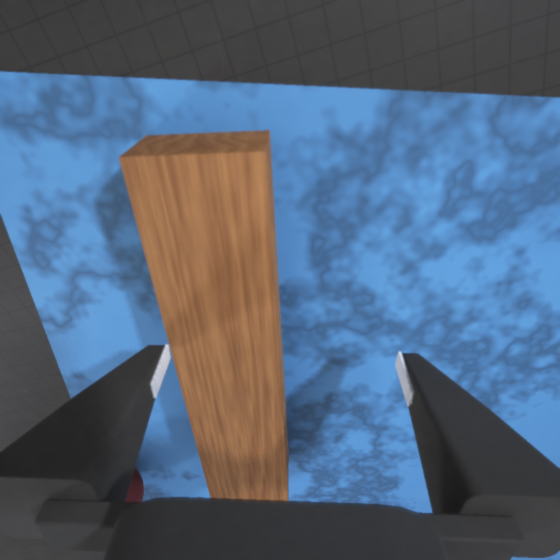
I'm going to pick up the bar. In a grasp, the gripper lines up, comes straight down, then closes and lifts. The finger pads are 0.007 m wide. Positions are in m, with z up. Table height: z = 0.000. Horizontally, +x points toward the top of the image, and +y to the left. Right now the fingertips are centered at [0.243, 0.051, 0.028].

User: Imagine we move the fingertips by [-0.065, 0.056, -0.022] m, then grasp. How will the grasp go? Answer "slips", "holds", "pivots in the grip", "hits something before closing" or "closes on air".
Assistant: hits something before closing
